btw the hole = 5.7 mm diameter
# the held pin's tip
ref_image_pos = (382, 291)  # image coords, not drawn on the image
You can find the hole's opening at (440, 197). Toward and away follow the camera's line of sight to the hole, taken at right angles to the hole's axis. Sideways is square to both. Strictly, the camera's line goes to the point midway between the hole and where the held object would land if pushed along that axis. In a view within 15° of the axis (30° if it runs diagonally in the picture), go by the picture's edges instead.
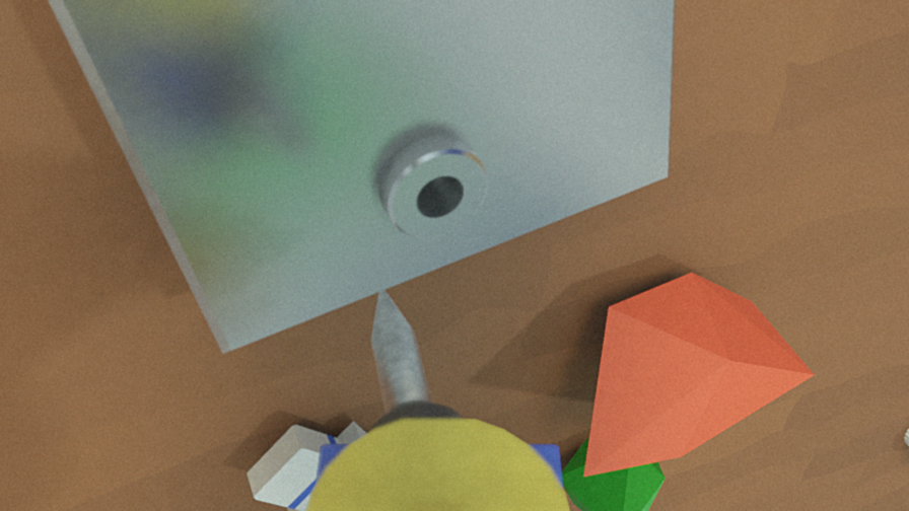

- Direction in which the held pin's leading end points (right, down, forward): [-0.22, -0.68, 0.70]
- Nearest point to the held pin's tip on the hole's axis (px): (475, 251)

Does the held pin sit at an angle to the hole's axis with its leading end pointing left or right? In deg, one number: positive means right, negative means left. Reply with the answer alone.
10
